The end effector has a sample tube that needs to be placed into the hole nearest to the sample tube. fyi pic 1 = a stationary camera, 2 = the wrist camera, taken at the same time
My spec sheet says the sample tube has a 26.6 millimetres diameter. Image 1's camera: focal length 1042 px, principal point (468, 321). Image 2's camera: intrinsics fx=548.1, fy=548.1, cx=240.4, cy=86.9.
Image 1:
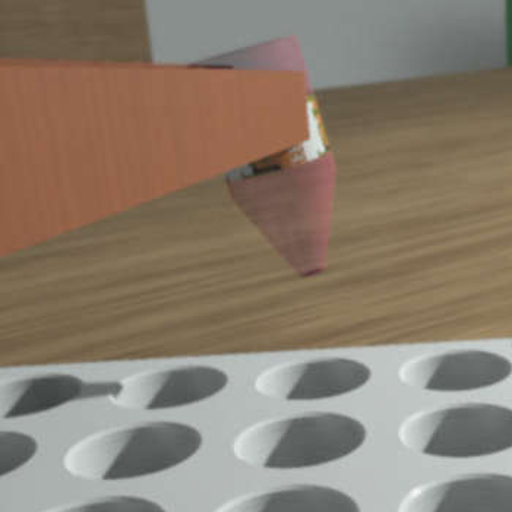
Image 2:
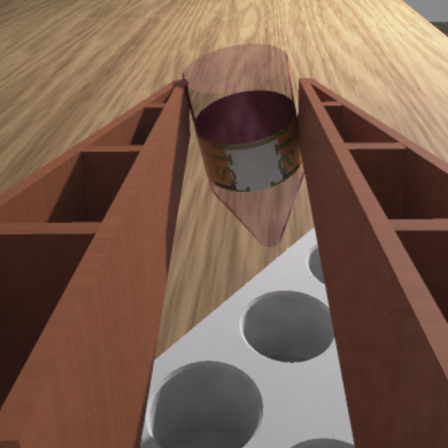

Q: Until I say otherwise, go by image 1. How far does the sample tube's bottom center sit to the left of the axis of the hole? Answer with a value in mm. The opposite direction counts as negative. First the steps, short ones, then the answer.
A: Bottom at (312, 272), hole at (313, 377)
Gap along the axis ≈ 25.6 mm
Pushed straight in, it lands at (320, 366)
Its miss has a component of 8.3 px right
Scale that way ≈ 3.91 px/mm
Offset = 8.3 / 3.91 = 2.1 mm
Answer: -2.1
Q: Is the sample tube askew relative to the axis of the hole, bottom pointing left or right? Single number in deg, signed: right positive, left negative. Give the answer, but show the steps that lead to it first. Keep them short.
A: Bottom at (312, 272)
50 mm back along its center line: (250, 78)
If it were straight, that would be at (293, 71)
The difference has a component of 44.3 px left
At about 4.23 px/mm, that's 44.3 / 4.23 = 10.5 mm
Its top leans asin(10.5 / 50) = 12° that way, so its bottom points right
Answer: +12
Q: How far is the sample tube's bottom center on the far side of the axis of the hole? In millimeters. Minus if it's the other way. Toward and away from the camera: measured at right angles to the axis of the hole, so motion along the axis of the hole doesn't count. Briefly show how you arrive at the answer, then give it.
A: Image 1: bottom at (312, 272), hole at (313, 377)
Image 2: bottom at (270, 238), hole at (288, 323)
Let g be the gap along the axis, d the offset away from image 1's camera, and s the offset to the right in image 1
s ≈ 2.1 mm
In image 1 it looks 26.6 mm out along the axis: 0.93 g + 0.36 d = 26.6
In image 2 it looks -5.7 mm across the axis (right is positive): -0.89 d + 0.46 s = -5.7
Solving: g = 25.7 mm, d = 7.5 mm
Answer: +7.5
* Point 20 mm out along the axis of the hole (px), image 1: (306, 303)
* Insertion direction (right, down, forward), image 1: [0.04, 0.95, 0.32]
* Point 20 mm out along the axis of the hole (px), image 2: (289, 267)
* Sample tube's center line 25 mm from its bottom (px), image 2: (256, 170)
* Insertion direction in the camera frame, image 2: [0.01, 0.94, 0.33]
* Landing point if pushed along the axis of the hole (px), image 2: (269, 309)
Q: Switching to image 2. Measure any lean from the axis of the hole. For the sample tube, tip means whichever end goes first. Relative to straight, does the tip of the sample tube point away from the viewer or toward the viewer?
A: away
